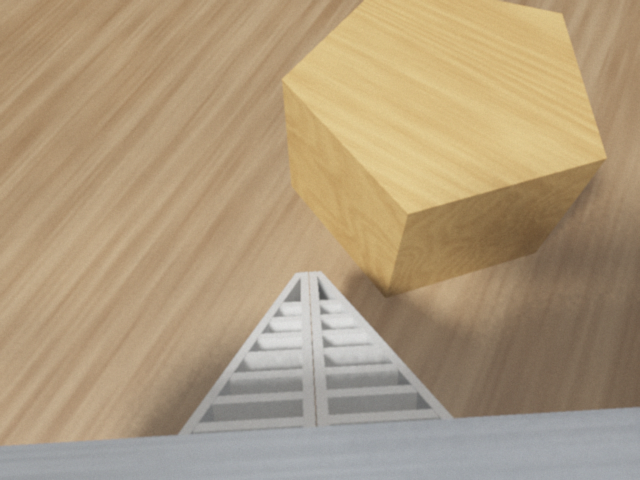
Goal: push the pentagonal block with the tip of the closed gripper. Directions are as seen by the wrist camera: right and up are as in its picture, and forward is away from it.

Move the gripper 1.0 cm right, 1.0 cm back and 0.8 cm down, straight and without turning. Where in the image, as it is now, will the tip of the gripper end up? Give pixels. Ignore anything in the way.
(358, 356)

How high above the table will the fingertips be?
2.4 cm

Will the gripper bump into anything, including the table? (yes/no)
no
